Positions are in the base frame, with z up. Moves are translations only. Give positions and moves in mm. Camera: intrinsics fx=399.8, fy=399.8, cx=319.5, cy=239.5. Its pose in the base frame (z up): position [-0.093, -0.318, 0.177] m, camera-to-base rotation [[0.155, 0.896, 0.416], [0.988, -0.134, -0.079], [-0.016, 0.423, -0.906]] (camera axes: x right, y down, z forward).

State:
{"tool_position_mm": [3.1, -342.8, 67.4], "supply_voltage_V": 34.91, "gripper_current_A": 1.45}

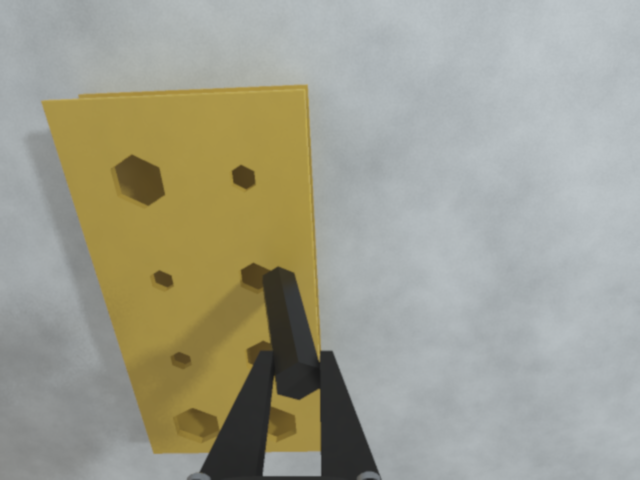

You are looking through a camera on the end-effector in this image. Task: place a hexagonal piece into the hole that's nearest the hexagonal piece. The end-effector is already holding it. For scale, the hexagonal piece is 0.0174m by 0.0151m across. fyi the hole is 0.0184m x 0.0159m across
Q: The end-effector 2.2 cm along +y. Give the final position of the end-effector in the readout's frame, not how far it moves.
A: [3.1, -320.8, 67.4]
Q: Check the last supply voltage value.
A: 34.91 V
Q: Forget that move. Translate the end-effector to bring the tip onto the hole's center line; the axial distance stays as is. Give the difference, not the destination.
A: [2.6, -13.7, 0.0]
